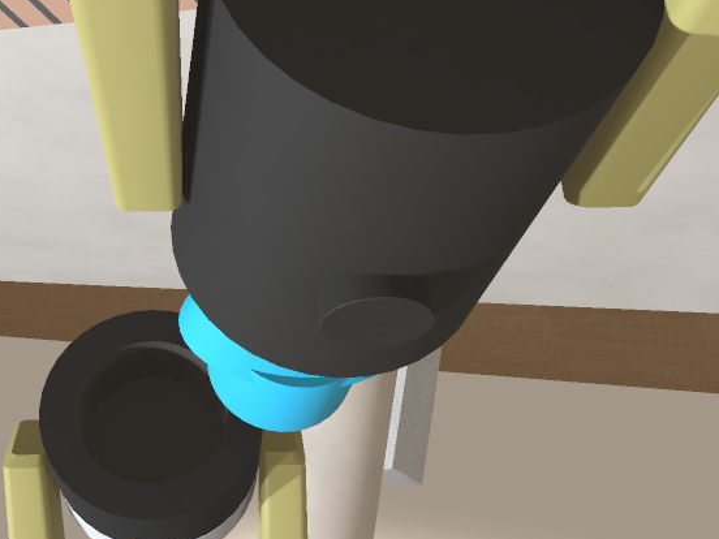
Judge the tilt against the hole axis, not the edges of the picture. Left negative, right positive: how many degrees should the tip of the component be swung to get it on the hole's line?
5°
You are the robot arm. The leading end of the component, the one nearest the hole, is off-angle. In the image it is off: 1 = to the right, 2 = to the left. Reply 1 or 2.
2
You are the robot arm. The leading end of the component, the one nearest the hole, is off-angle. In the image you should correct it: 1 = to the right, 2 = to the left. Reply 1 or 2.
1
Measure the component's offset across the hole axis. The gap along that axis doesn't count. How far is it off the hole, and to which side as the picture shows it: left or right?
18 mm to the right
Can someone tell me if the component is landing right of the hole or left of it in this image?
It's landing right of it.
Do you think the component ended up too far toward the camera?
No
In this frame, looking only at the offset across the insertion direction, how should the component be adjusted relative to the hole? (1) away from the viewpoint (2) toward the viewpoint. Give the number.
2
